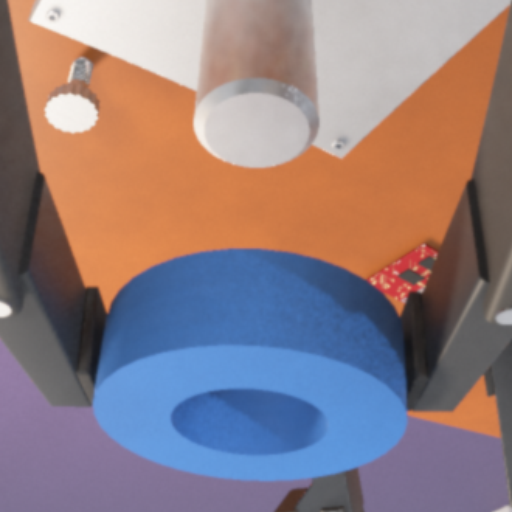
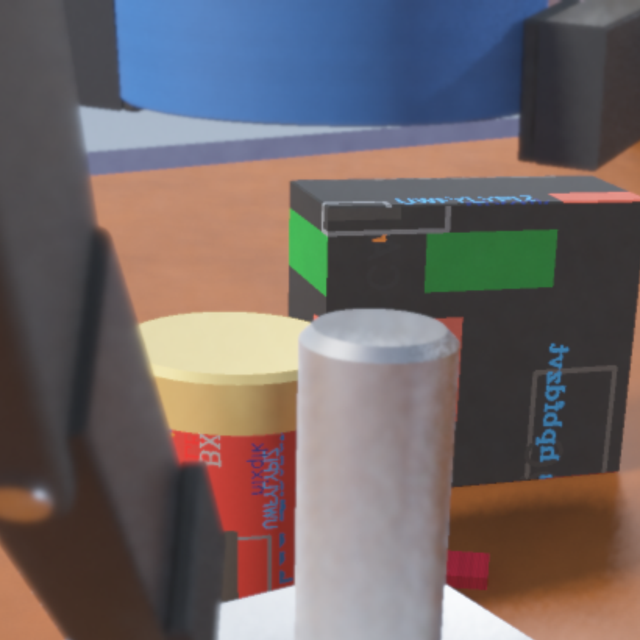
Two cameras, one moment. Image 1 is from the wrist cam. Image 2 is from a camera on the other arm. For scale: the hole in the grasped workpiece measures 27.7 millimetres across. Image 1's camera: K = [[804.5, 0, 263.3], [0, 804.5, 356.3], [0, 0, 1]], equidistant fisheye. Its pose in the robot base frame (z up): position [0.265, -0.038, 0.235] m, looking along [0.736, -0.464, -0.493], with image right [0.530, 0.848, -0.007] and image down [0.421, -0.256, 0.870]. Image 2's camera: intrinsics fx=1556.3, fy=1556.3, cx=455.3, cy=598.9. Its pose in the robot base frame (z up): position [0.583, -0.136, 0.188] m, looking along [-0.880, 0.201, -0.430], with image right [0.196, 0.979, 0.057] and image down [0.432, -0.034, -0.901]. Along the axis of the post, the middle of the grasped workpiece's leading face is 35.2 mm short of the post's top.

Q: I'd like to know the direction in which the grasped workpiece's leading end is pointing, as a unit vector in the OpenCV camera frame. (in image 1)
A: [0.04, -0.87, 0.49]
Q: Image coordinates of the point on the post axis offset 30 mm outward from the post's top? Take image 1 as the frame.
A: (254, 256)
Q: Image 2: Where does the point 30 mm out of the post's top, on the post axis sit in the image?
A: (387, 121)
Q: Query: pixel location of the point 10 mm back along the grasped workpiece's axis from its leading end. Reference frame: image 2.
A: (333, 16)
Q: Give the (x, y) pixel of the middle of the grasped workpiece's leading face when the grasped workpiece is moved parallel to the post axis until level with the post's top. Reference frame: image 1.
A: (256, 193)
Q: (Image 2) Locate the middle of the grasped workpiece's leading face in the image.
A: (334, 97)
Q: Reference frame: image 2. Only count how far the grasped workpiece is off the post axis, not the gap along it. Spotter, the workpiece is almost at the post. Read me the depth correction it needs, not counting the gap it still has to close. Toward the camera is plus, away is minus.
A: -17 mm
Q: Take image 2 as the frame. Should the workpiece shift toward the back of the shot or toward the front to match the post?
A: Toward the back
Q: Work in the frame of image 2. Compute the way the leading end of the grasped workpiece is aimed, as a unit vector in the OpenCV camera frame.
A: [-0.02, 0.91, 0.42]
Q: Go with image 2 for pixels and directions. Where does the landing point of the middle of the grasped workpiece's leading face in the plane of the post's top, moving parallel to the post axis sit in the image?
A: (328, 357)
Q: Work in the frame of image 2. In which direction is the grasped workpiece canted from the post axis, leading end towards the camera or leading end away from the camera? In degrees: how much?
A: 1° towards
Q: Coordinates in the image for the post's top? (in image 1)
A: (256, 132)
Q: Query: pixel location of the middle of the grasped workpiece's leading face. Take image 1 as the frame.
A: (254, 337)
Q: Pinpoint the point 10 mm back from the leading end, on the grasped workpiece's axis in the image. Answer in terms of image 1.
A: (251, 384)
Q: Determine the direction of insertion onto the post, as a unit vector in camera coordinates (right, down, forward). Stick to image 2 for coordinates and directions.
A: [-0.06, 0.90, 0.43]
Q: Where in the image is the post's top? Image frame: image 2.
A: (379, 326)
